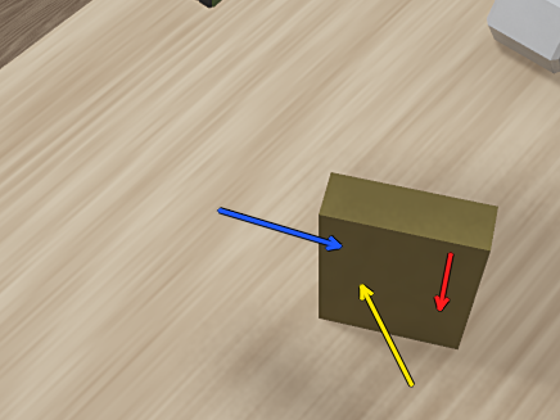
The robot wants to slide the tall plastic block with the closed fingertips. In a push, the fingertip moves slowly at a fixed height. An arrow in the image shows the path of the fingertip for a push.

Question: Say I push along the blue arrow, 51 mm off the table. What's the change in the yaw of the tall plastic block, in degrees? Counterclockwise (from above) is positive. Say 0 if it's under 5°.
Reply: 0

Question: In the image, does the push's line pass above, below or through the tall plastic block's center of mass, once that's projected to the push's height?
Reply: Through it

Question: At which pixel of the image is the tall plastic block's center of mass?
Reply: (399, 267)

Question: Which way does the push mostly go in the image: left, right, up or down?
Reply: right

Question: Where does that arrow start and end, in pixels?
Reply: From (220, 210) to (339, 246)
